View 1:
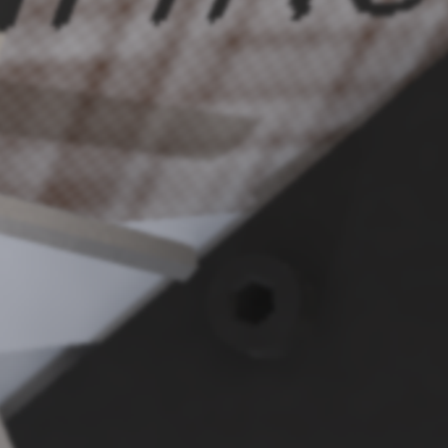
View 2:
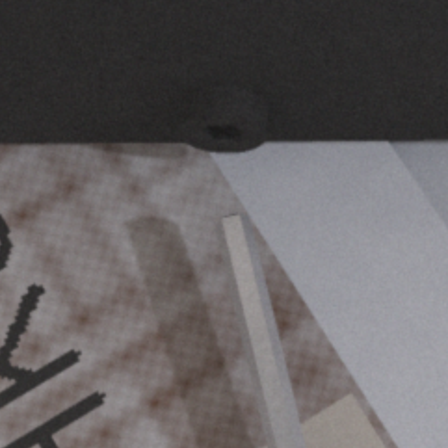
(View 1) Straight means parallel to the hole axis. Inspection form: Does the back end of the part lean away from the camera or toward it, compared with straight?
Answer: The back end leans 10° away from the camera.

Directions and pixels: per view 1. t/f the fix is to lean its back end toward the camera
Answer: true

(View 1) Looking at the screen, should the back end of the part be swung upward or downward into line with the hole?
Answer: upward

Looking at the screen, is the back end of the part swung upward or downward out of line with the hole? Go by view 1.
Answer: downward

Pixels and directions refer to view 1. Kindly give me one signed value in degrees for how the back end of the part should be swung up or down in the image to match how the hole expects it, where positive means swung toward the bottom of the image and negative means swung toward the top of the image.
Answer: -11°

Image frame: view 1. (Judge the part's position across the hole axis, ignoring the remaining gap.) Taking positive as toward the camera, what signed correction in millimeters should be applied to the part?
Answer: +3.0 mm

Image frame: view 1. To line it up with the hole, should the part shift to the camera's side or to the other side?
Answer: the camera's side

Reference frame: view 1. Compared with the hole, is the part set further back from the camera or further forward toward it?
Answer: Further back
